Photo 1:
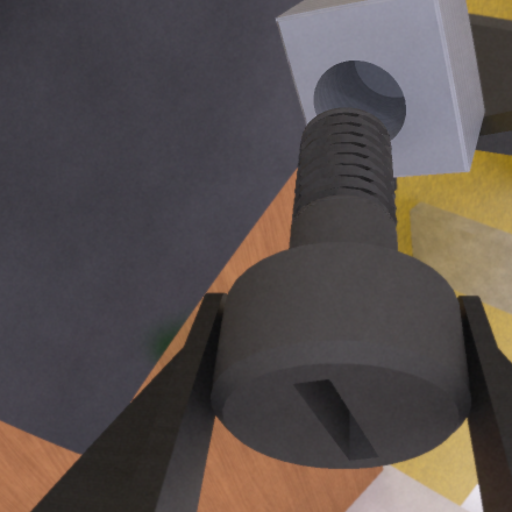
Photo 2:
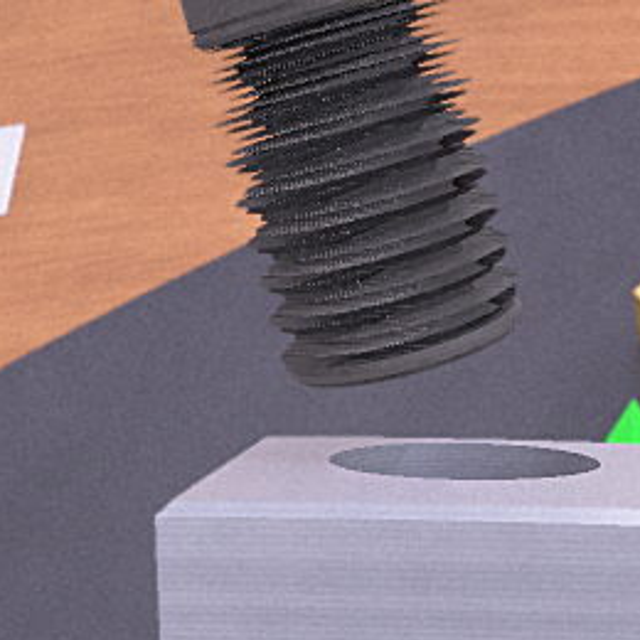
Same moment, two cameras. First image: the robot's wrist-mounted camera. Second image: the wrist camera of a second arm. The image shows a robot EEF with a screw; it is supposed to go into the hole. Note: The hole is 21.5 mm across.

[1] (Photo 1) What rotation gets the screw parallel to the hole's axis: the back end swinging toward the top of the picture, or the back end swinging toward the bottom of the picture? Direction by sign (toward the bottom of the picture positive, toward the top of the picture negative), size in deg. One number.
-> -11
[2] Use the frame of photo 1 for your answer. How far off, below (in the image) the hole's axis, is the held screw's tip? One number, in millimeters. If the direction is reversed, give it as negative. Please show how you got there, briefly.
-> Tip at (345, 142), hole at (359, 105)
Gap along the axis ≈ 8.8 mm
Pushed straight in, it lands at (357, 126)
Its miss has a component of 20.6 px toward the bottom of the picture
Scale that way ≈ 4.05 px/mm
Offset = 20.6 / 4.05 = 5.1 mm
Final answer: 5.1
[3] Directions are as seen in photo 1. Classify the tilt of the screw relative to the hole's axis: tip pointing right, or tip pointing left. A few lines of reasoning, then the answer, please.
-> Tip at (345, 142)
50 mm back along its center line: (341, 337)
If it were straight, that would be at (250, 286)
The difference has a component of 81.9 px right
At about 6.18 px/mm, that's 81.9 / 6.18 = 13.3 mm
Its back end leans asin(13.3 / 50) = 15° that way, so its tip points left
Final answer: left
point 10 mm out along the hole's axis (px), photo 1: (346, 123)
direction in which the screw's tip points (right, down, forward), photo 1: [-0.02, -0.73, 0.68]
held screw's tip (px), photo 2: (406, 345)
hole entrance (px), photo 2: (464, 459)
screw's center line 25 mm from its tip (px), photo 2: (326, 39)
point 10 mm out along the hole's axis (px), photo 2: (467, 332)
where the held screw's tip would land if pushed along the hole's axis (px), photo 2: (404, 455)
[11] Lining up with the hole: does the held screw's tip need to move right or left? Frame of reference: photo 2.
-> right
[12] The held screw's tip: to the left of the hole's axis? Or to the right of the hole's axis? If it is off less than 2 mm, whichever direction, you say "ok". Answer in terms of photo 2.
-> left
